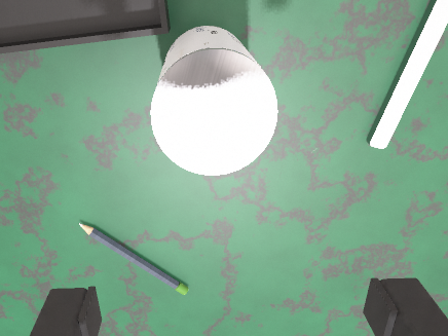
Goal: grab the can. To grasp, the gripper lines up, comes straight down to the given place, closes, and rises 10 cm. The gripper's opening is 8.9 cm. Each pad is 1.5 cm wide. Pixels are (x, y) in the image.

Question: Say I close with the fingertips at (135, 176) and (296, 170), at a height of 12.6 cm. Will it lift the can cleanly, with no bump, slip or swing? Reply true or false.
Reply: false
